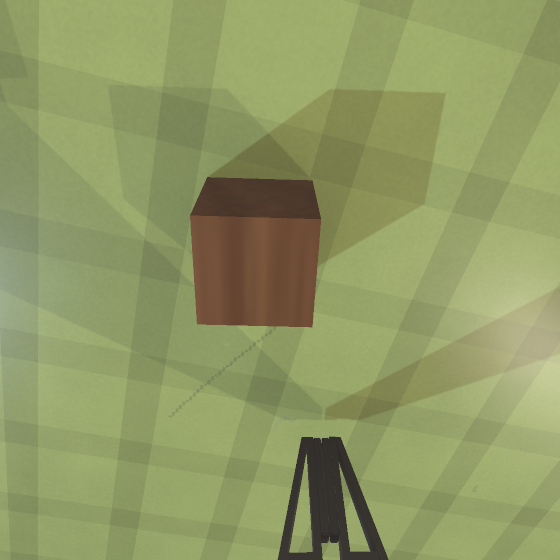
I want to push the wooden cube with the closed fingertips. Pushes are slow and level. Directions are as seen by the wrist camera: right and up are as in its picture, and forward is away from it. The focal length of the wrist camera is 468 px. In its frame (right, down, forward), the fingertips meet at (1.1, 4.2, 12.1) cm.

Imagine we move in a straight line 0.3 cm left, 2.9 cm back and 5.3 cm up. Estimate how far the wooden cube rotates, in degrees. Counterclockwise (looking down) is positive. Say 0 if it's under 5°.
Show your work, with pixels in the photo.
The push goes from (320, 441) to (320, 223).
In the photo, it goes mostly up.
The center of mass is at (257, 248). Projected to the push's height, it's at (258, 238).
The push's line passes right of the center of mass.
Pushing up, right of the center of mass, turns it counterclockwise.
Answer: 43

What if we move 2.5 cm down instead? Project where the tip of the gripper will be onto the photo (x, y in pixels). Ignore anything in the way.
(320, 538)

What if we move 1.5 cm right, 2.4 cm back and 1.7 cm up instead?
(403, 398)

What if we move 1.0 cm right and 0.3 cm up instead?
(358, 431)

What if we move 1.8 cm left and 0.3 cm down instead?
(252, 453)
